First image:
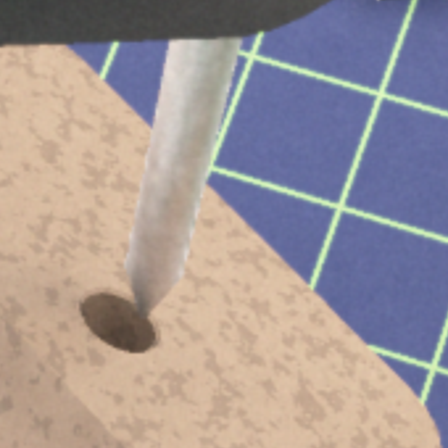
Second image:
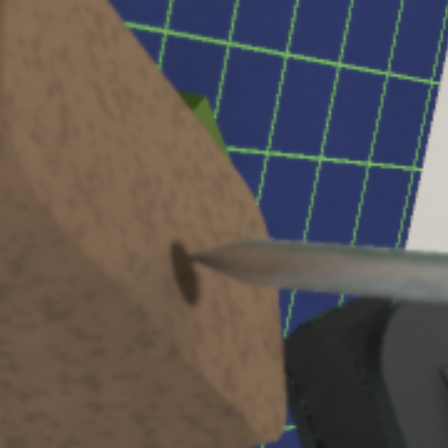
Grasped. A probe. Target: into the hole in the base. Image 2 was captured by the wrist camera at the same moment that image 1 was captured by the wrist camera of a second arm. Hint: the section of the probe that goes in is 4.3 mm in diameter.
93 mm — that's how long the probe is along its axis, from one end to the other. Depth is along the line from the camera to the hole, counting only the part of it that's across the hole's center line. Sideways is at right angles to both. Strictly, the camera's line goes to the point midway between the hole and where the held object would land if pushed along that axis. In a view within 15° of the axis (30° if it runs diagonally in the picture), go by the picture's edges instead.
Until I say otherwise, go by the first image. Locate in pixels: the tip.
(143, 315)
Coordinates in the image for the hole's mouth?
(120, 319)
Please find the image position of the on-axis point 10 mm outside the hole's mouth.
(180, 221)
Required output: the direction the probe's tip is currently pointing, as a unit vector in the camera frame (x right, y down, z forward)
[-0.06, 0.41, 0.91]
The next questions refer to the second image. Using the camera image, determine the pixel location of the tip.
(191, 256)
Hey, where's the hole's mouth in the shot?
(186, 272)
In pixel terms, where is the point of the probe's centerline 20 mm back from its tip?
(386, 272)
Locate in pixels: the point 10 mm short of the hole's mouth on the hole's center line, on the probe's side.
(288, 242)
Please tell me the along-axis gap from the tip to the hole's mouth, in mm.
0.3 mm
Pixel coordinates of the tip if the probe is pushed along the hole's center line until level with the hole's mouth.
(188, 257)
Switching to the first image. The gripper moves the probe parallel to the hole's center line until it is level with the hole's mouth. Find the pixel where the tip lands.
(141, 318)
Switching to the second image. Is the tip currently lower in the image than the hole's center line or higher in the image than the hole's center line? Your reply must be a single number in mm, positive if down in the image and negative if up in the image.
-1.3
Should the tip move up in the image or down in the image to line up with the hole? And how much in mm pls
down, 1.3 mm
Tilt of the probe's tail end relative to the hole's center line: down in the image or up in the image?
down
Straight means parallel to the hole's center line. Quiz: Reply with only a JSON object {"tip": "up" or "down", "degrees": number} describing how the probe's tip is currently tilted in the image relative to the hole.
{"tip": "up", "degrees": 18}
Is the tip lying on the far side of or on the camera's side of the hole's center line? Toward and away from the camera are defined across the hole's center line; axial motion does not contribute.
far side
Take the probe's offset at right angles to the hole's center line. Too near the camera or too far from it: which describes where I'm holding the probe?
Too far from it.
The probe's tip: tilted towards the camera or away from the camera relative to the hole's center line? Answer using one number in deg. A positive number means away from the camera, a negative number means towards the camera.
16
